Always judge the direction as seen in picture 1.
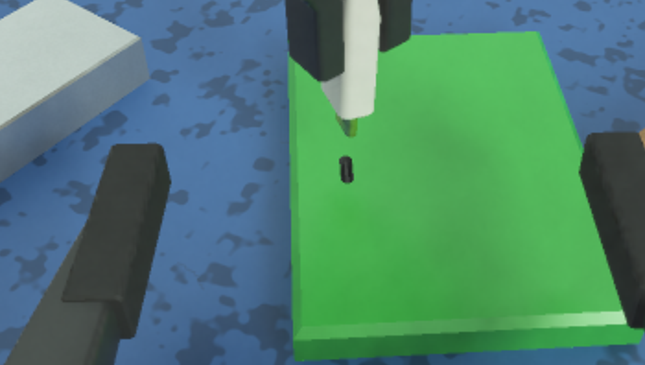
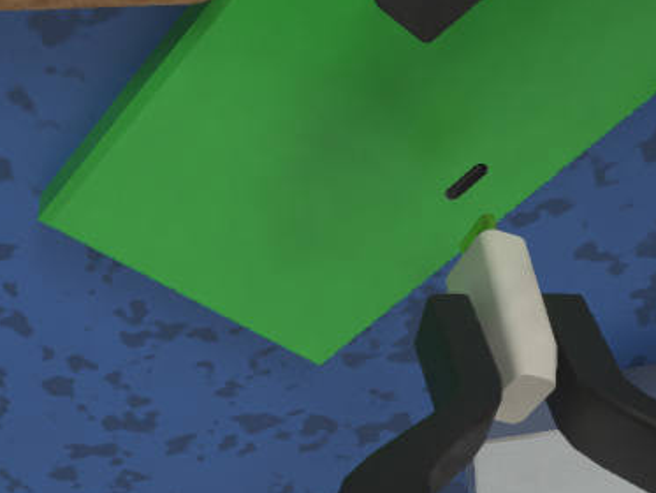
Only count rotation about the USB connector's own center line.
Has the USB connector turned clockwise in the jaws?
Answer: Yes
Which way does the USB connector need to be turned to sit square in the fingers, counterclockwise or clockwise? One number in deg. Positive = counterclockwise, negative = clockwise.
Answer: 15
